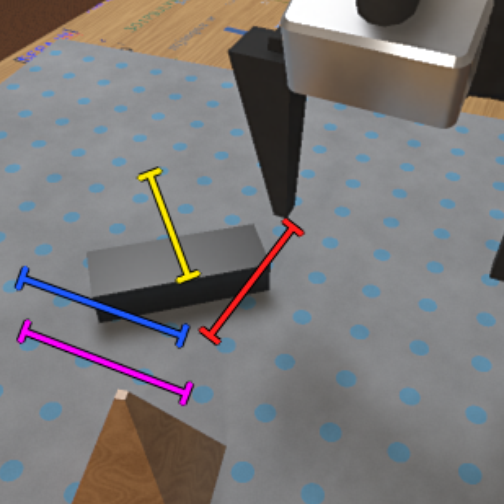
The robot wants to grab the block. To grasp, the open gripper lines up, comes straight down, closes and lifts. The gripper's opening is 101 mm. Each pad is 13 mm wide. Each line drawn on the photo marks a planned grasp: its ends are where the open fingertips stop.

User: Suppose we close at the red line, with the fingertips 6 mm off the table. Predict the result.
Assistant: It slips out as the fingers close.
